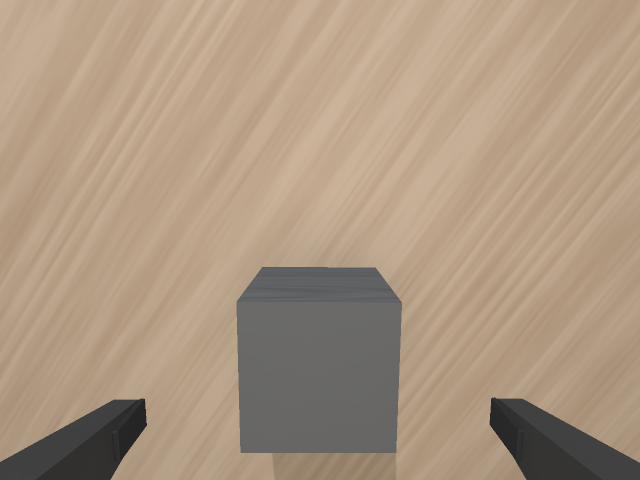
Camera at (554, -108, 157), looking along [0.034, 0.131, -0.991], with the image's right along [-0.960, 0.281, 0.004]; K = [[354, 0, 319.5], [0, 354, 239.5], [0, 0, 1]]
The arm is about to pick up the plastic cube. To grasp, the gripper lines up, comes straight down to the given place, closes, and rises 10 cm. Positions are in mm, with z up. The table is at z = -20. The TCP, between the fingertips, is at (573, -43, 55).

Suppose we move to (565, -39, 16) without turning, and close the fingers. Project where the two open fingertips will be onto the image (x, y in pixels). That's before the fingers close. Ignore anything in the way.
(211, 357) and (465, 357)

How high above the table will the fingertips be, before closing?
36 mm

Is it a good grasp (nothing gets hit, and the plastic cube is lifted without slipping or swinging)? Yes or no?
Yes

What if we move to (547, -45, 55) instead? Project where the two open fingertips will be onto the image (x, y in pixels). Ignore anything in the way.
(224, 381) and (571, 380)

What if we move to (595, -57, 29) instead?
(110, 351) and (392, 351)

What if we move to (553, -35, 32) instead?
(232, 378) and (515, 378)
